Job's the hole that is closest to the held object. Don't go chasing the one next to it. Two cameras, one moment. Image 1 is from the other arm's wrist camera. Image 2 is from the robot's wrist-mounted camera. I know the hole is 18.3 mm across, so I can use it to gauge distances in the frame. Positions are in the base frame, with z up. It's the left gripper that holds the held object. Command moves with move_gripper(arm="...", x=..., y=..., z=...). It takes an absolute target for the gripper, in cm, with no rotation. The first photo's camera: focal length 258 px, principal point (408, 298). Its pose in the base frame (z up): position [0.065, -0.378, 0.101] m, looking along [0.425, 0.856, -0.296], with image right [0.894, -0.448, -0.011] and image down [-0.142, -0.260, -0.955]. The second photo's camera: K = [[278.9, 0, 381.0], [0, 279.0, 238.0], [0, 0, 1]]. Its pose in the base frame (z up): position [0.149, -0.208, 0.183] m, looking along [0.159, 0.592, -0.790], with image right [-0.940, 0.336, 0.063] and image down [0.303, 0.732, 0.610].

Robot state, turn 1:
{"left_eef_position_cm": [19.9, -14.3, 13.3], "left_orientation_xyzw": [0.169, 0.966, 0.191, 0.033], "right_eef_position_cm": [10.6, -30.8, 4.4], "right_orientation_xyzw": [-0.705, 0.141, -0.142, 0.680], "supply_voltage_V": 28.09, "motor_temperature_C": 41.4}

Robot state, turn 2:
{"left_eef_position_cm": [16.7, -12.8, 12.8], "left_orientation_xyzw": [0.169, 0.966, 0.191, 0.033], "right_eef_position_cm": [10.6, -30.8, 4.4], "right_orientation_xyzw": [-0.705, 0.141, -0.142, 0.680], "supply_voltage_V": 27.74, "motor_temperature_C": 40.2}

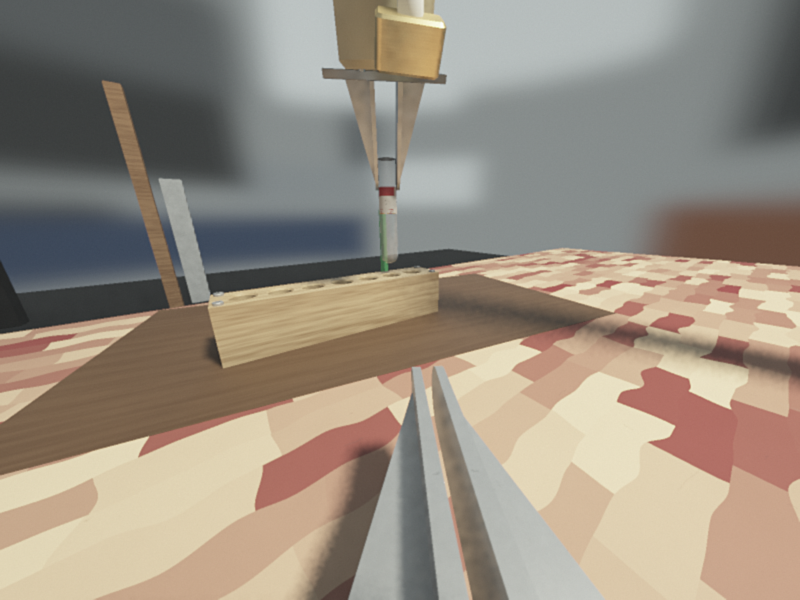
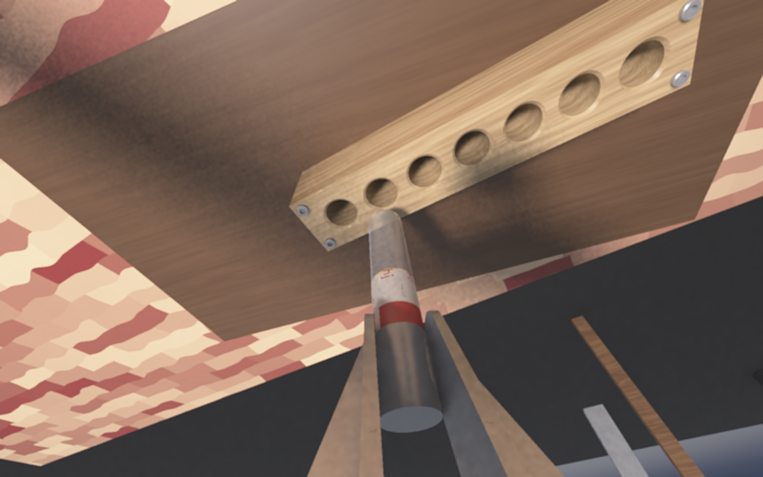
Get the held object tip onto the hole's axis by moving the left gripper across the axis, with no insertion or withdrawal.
move_gripper(arm="left", x=16.5, y=-13.5, z=12.8)
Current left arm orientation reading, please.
[0.169, 0.966, 0.191, 0.033]
